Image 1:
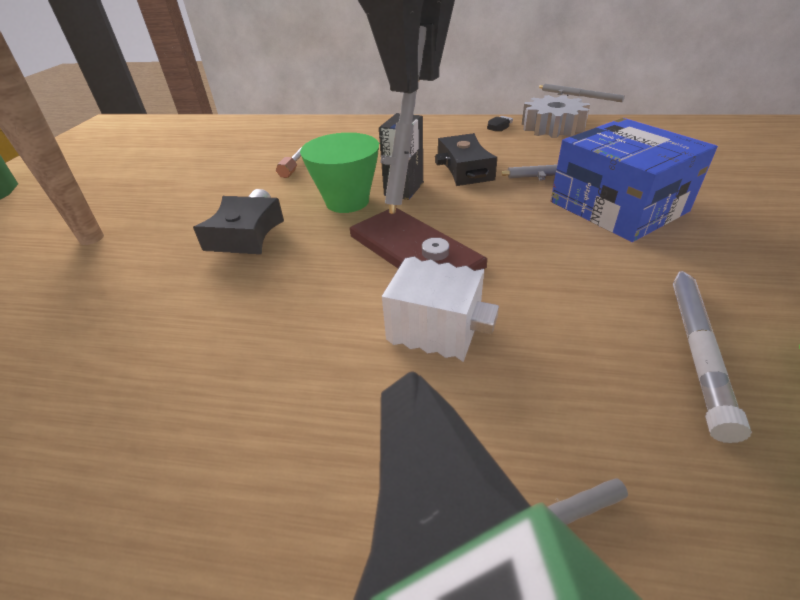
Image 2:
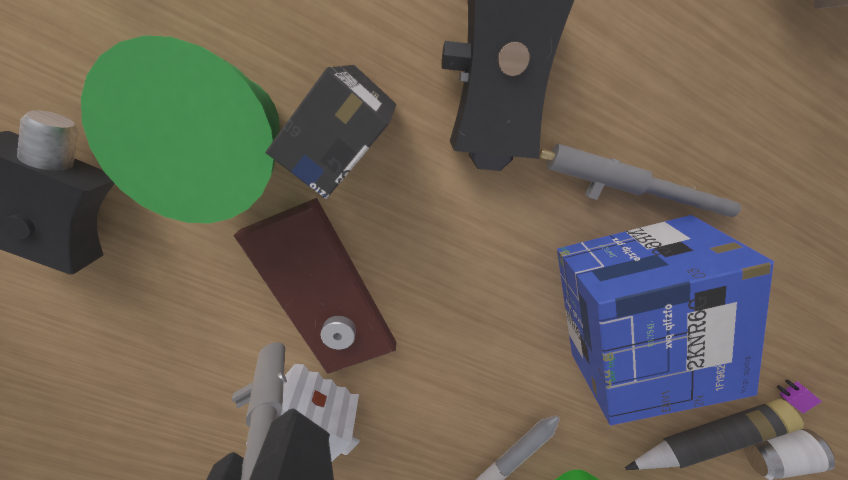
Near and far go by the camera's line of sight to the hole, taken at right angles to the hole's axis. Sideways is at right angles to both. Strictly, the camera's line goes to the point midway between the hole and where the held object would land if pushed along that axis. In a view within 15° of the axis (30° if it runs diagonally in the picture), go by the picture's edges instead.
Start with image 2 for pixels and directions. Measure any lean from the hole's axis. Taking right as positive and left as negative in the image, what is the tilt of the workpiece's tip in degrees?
-10°
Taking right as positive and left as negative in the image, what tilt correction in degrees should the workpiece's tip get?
10°
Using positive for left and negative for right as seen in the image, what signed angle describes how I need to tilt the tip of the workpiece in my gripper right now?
-10°
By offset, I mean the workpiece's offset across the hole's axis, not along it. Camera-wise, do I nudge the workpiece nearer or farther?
farther
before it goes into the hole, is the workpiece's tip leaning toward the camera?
no
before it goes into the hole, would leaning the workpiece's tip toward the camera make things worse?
no
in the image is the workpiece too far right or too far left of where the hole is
too far left
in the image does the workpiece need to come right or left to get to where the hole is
right
